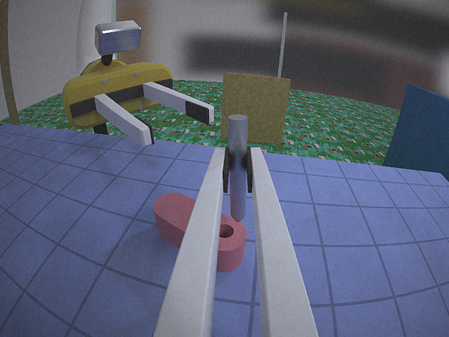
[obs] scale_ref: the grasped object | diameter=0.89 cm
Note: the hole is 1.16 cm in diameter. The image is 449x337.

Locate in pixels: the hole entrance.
(224, 230)
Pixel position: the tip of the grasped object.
(238, 220)
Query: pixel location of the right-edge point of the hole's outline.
(233, 231)
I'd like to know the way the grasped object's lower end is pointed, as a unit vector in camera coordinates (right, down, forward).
[0.00, 0.90, 0.44]
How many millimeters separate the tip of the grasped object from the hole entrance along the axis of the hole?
8.5 mm
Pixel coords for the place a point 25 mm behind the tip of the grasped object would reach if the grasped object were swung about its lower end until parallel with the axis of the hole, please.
(241, 188)
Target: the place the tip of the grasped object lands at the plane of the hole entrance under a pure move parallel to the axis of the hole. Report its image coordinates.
(237, 229)
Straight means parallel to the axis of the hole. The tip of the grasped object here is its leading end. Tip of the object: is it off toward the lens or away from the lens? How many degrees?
Toward the lens, 2°
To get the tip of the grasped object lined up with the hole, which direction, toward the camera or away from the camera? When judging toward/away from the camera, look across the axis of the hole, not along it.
toward
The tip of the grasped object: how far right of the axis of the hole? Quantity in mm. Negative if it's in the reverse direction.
7.9
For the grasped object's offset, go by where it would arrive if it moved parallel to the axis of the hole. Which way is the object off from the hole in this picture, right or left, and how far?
Right, 7.9 mm
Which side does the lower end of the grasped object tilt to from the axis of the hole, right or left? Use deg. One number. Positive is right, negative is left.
4
